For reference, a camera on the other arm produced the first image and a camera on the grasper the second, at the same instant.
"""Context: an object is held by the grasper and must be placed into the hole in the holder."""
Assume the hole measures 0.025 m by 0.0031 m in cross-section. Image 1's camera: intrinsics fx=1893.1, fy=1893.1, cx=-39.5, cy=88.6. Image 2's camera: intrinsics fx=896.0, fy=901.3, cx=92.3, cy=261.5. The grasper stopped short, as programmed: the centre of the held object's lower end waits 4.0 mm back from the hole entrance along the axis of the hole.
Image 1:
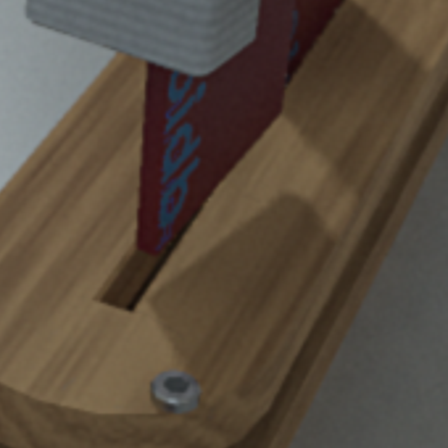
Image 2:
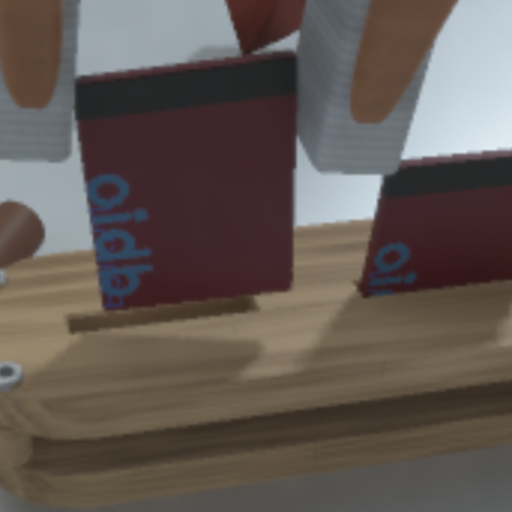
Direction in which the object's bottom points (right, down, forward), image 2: [0.12, 0.78, 0.61]
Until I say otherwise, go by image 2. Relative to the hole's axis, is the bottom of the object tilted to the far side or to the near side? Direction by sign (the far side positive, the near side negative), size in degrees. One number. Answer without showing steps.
2.8
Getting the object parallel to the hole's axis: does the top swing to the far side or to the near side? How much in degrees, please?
2.8° to the far side
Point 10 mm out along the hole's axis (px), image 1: (176, 136)
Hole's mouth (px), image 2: (162, 312)
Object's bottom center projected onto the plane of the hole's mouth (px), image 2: (194, 321)
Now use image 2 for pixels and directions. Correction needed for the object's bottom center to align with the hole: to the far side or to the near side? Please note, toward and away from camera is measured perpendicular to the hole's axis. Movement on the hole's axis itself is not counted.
Far side
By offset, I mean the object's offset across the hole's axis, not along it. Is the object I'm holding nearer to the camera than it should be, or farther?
It's nearer than it should be.
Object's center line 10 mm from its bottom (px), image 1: (219, 92)
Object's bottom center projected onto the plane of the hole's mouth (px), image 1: (207, 215)
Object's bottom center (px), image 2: (196, 297)
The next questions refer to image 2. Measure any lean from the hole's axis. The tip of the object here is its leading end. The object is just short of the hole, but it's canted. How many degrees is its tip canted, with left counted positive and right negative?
-6.0°
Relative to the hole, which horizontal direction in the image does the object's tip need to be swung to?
Left
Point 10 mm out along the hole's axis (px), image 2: (165, 250)
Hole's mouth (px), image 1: (167, 228)
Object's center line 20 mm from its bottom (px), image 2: (188, 163)
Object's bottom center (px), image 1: (211, 179)
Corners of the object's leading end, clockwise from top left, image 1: (262, 106), (282, 114), (156, 259), (135, 249)
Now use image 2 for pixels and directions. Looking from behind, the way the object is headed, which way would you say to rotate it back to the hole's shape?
Counterclockwise.
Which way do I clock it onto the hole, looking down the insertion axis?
Counterclockwise
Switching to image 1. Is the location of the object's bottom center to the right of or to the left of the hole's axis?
Right
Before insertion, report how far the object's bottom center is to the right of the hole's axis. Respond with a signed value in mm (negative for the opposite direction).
3.5
